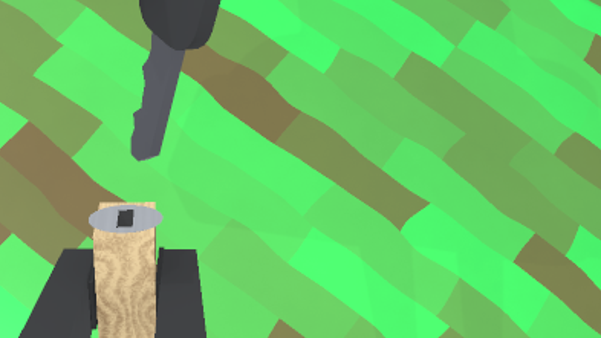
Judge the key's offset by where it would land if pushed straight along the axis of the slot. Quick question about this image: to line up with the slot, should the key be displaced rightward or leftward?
It should be displaced leftward.

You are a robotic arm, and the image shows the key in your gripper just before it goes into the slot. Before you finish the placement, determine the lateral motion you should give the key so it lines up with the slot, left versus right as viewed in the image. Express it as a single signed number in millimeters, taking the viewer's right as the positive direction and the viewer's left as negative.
-3.0 mm

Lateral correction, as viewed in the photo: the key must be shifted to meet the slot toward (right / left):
Left

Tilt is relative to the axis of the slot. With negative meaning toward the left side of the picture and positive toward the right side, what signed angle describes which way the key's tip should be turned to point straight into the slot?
+12°

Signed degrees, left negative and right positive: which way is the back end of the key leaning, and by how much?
+12°

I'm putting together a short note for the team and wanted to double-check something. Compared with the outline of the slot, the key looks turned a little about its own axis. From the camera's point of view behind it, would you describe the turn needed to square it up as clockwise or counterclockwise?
Clockwise

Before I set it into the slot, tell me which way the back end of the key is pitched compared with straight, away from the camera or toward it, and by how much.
Toward the camera by 16°
